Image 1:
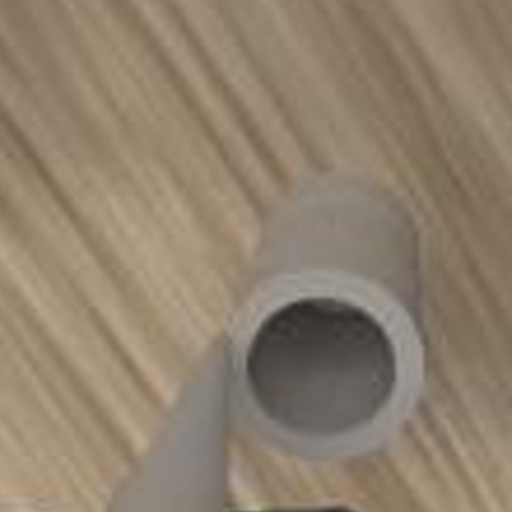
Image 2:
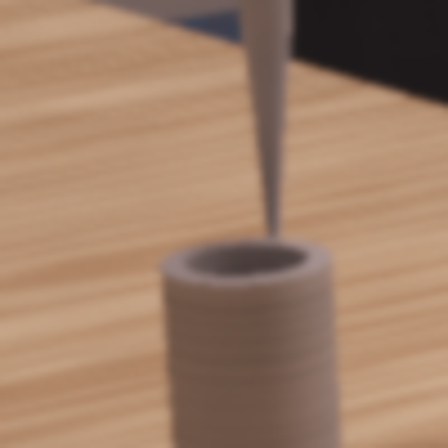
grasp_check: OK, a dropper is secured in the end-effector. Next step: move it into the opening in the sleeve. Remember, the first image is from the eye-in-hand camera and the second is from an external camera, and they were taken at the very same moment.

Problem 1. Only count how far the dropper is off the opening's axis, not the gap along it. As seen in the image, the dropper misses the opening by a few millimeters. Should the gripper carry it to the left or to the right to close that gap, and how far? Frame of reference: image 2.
To the left, 3.7 mm
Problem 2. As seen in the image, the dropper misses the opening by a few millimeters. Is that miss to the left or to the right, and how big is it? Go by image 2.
To the right, 3.7 mm
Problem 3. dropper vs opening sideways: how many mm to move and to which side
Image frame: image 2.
3.7 mm, left
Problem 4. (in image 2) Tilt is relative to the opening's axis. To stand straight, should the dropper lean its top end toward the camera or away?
away
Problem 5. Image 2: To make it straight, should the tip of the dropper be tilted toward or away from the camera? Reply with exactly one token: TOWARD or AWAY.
TOWARD
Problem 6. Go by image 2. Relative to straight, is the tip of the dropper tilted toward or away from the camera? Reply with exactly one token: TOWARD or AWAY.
AWAY
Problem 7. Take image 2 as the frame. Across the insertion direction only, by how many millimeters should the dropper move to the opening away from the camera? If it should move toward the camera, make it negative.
-10.7 mm
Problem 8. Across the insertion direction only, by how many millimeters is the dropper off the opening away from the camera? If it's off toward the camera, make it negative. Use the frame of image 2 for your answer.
+10.7 mm
